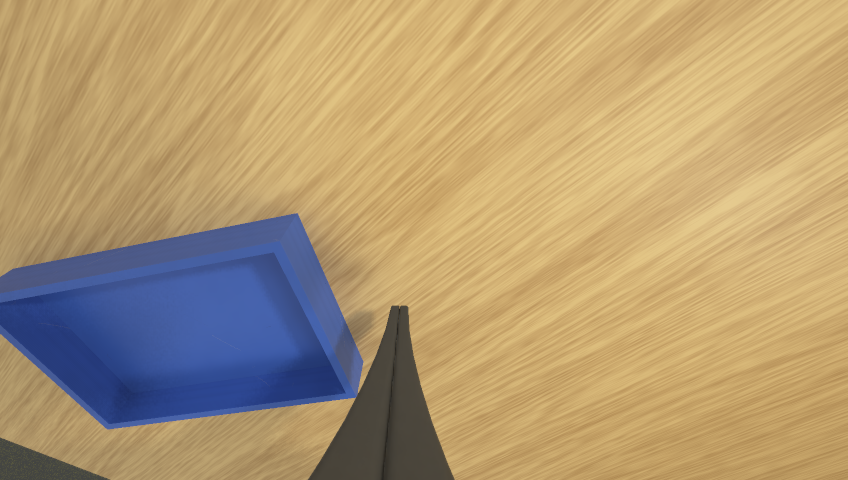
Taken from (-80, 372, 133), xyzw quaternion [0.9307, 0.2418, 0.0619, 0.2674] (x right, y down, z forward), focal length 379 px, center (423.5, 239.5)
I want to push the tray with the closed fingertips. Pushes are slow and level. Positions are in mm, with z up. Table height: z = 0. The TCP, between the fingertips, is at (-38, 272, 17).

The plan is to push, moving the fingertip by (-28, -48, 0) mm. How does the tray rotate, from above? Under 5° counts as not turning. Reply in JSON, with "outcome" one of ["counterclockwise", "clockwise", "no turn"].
{"outcome": "clockwise"}

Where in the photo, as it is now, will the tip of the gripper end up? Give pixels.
(295, 359)

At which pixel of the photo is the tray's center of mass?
(195, 328)

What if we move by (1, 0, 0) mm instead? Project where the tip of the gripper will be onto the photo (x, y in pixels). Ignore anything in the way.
(402, 314)

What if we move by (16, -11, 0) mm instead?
(420, 343)
